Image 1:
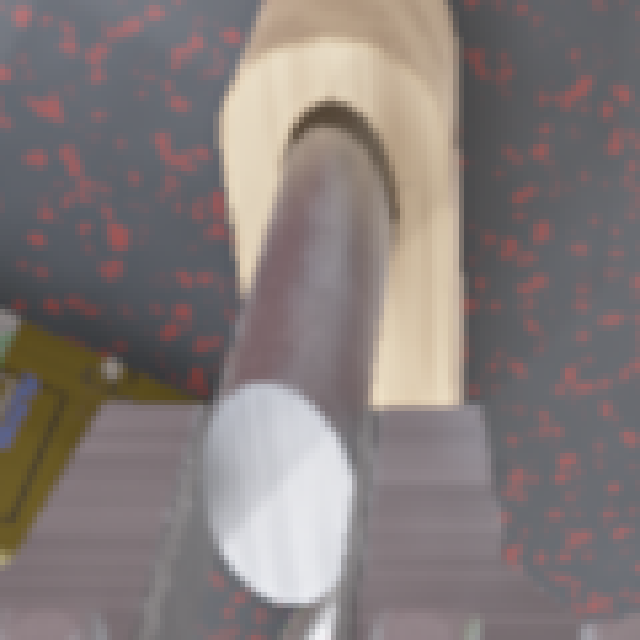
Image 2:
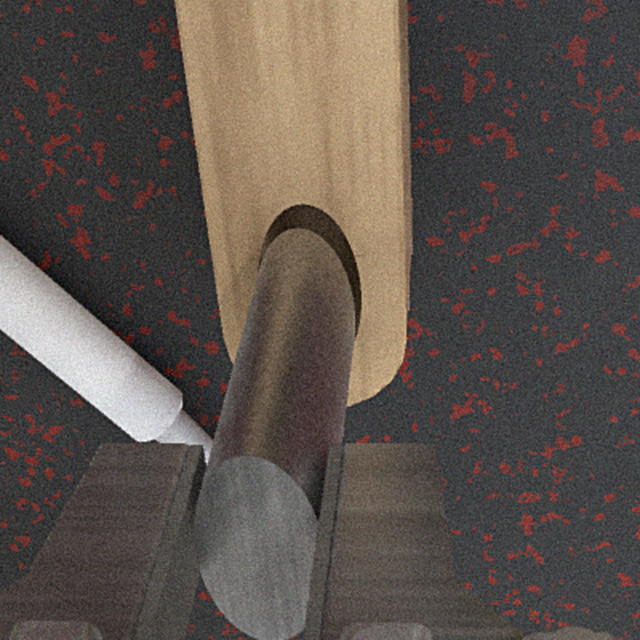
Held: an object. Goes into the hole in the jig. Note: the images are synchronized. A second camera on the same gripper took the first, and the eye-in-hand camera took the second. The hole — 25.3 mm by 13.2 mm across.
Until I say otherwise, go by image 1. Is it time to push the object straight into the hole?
Yes. It's lined up and straight, so slide it straight in.
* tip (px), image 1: x=334, y=229
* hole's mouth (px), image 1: x=339, y=204
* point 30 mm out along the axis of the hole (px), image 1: x=306, y=368
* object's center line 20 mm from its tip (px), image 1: x=312, y=339
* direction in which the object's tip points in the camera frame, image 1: [0.01, -0.61, 0.79]
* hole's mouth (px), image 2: x=310, y=293
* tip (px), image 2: x=306, y=315
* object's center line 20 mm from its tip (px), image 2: x=287, y=412
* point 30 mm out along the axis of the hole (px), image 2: x=282, y=438
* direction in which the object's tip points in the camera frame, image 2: [0.01, -0.61, 0.79]
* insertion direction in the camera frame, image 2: [0.01, -0.61, 0.79]
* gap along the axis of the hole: 5.4 mm
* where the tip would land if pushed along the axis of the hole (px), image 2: x=310, y=293
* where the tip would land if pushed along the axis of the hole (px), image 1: x=339, y=204

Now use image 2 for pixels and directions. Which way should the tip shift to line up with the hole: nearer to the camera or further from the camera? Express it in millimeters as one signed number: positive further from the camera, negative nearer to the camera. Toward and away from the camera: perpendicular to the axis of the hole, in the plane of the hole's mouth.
0.0
